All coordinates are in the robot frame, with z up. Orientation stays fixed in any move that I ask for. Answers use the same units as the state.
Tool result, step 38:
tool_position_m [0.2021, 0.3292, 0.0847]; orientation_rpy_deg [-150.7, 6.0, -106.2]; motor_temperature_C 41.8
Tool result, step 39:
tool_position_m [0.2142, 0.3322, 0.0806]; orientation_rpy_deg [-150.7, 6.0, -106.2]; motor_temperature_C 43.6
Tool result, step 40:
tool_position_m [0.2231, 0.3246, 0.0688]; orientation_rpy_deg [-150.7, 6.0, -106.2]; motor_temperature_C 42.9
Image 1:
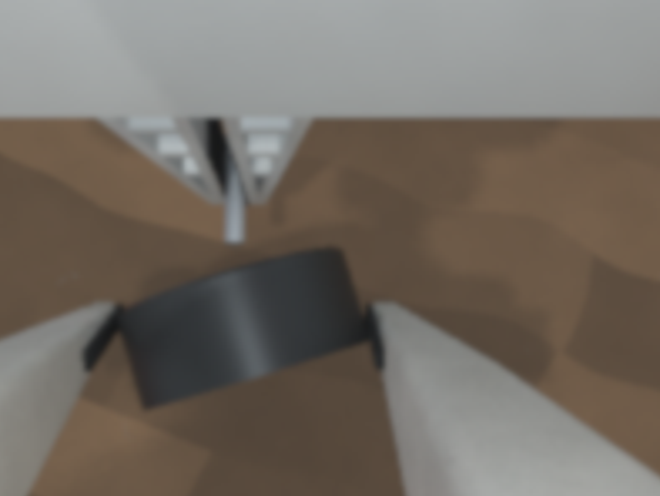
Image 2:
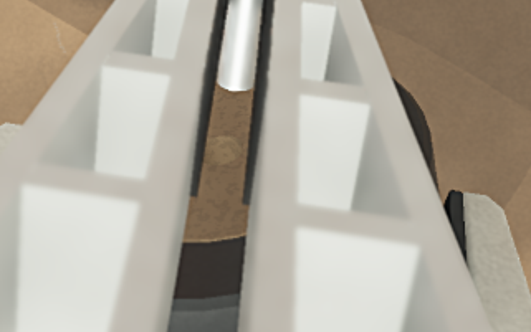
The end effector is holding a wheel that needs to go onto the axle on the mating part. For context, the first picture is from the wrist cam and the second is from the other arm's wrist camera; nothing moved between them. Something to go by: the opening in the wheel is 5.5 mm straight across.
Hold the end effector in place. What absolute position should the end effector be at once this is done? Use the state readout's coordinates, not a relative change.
[0.2231, 0.3246, 0.0688]

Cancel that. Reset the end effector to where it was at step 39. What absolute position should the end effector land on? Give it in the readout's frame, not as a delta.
[0.2142, 0.3322, 0.0806]
